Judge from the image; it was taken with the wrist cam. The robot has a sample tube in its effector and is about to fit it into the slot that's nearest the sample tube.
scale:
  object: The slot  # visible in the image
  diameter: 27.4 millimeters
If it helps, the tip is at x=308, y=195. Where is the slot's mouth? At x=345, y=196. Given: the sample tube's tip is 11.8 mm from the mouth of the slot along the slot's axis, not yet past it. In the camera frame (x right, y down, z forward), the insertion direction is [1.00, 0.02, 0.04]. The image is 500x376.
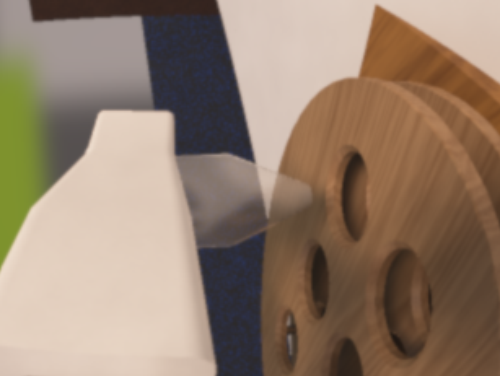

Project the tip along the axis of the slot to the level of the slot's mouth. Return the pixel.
x=344, y=195

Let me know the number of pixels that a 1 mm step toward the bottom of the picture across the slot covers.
3.4

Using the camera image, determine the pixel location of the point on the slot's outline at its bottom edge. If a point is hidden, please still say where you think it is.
x=345, y=242

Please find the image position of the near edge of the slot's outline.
x=367, y=196

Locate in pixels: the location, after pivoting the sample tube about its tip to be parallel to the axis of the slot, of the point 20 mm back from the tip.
x=242, y=195

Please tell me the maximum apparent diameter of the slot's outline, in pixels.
92 px

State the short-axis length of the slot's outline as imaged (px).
39 px

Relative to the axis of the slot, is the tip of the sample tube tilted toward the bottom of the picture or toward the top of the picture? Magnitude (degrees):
Up, 3.3°

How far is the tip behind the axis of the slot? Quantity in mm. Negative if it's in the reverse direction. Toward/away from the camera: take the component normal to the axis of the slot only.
1.2

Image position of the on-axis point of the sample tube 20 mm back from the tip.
x=241, y=199

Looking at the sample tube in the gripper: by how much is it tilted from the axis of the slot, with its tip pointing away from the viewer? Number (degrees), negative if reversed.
-2.6

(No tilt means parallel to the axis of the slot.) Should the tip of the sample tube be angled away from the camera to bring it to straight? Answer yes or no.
yes
